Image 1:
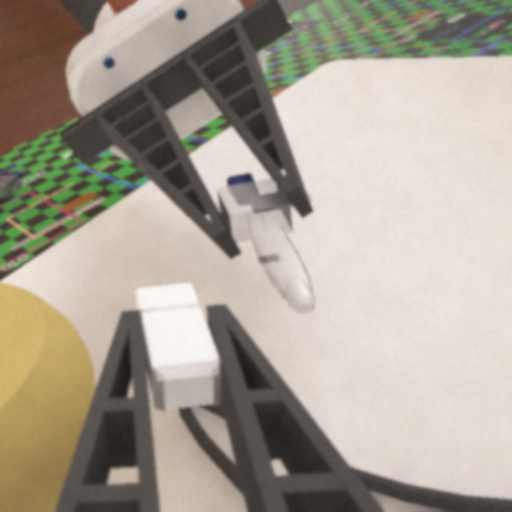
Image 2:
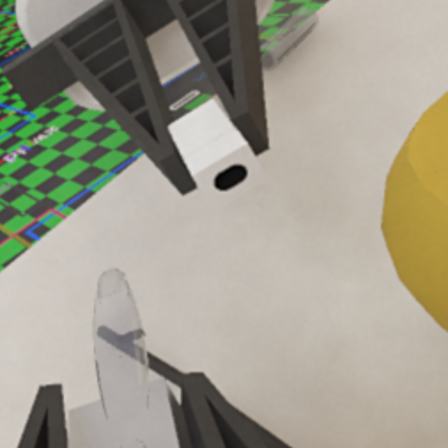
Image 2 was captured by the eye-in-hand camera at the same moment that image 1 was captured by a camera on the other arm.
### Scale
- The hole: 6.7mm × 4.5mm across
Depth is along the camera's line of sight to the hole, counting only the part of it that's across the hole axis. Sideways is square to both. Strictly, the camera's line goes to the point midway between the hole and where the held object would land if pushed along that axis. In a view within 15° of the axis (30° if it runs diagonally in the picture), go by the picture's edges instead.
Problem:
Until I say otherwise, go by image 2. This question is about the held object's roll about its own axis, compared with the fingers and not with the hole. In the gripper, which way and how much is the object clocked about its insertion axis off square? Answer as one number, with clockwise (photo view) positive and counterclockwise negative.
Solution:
-22.4°
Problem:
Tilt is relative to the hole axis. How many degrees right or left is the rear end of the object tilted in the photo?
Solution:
4.1° left.
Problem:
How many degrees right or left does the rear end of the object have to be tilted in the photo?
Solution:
4.1° right.
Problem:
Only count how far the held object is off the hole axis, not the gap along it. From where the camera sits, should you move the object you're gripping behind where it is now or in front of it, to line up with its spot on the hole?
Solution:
In front
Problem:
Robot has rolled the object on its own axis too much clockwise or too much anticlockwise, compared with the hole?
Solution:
clockwise
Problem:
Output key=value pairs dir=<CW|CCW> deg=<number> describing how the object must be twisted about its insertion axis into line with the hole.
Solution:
dir=CCW deg=6.6
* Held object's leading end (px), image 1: (305, 308)
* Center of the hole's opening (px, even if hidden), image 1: (164, 305)
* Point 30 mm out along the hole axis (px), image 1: (145, 235)
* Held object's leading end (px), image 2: (111, 273)
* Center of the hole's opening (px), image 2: (230, 177)
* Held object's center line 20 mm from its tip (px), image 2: (118, 342)
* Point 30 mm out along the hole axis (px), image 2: (288, 271)
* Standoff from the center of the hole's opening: 1 mm
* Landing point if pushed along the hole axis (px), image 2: (110, 271)
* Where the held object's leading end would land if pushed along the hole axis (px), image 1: (307, 310)
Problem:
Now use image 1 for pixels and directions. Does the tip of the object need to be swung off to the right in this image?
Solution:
Yes.
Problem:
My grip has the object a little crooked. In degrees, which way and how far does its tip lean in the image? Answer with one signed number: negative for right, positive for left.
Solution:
4.2°
